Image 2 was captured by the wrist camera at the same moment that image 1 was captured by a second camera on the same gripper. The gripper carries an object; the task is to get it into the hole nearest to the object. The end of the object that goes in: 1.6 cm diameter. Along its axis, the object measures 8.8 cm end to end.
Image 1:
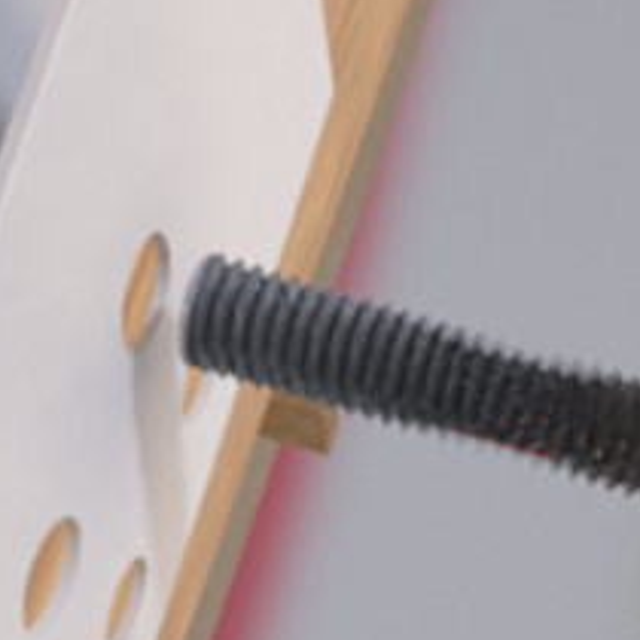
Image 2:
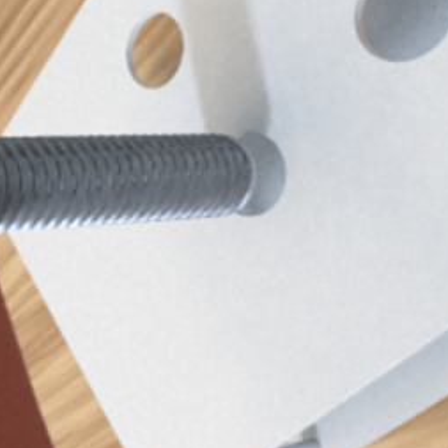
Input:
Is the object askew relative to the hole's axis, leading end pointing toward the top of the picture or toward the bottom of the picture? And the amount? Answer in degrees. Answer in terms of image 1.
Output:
0 deg

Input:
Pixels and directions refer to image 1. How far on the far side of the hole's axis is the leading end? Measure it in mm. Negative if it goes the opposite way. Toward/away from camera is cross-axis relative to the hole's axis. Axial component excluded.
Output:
0
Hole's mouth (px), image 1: (147, 294)
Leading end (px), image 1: (198, 309)
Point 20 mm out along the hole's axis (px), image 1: (289, 336)
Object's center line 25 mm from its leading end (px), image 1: (377, 362)
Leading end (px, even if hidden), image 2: (222, 174)
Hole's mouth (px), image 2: (248, 174)
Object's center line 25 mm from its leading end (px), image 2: (123, 179)
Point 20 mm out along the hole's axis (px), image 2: (173, 177)
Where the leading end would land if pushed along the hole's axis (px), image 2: (248, 173)
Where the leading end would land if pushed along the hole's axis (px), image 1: (147, 295)
